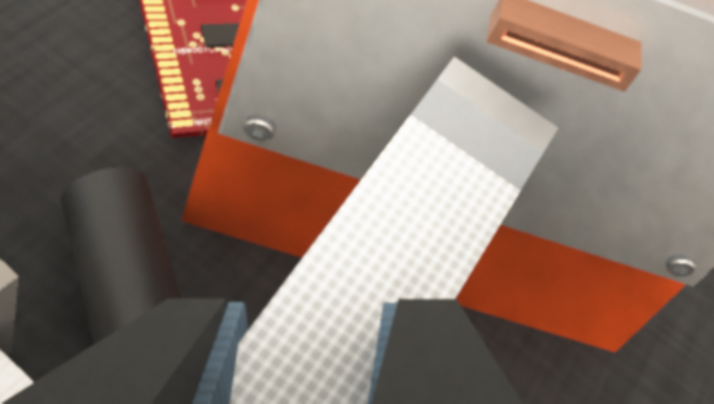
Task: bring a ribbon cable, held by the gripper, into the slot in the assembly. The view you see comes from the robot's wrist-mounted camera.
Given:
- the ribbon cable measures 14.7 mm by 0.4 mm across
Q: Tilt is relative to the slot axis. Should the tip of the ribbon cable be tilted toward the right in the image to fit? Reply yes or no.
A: no
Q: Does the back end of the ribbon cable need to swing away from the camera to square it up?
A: No
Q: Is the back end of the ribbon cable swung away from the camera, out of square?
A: Yes
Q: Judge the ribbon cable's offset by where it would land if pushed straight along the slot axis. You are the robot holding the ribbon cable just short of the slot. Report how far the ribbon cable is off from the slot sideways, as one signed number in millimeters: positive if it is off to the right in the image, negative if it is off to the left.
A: -6 mm
